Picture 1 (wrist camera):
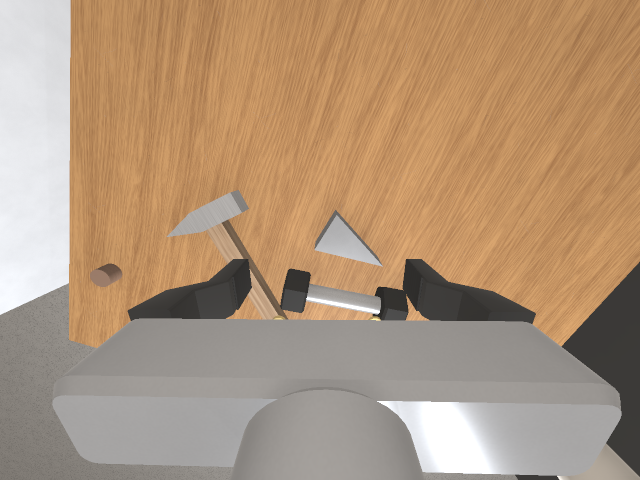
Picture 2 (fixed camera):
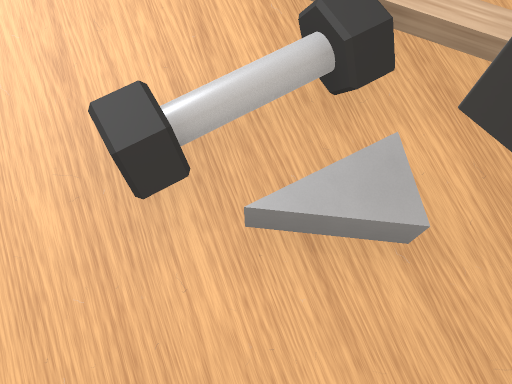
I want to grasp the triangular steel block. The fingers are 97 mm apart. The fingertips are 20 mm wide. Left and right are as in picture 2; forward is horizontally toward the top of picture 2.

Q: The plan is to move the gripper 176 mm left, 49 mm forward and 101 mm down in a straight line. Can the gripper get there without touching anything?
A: Yes.
